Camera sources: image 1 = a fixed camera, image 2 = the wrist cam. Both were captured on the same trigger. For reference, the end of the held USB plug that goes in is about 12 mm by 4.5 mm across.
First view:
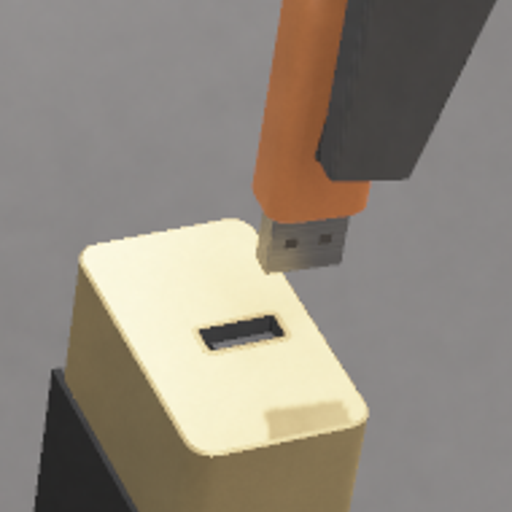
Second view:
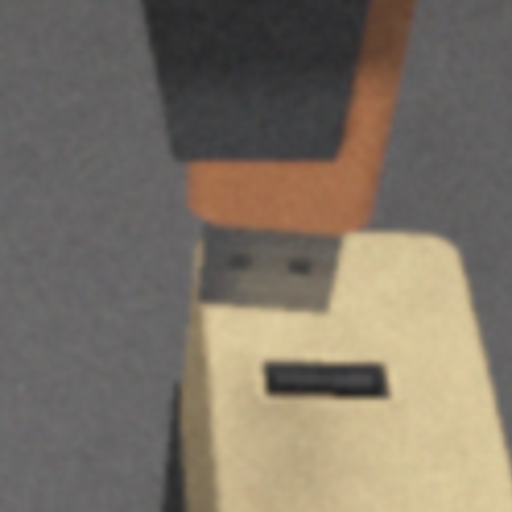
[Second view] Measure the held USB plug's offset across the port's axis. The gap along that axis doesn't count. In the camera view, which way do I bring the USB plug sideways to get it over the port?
To the right
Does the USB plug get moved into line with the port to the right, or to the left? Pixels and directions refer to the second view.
right
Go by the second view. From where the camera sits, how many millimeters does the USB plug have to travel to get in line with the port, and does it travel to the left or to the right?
7.4 mm, to the right
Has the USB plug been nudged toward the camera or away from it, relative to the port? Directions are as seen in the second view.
Toward it
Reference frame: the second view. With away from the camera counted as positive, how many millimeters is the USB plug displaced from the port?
-2.2 mm
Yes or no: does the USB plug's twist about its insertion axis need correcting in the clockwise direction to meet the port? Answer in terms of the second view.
No
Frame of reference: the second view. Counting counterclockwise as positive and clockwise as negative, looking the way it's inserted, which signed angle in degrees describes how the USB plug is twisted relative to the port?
-4.6°
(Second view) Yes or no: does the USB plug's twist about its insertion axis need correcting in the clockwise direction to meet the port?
No
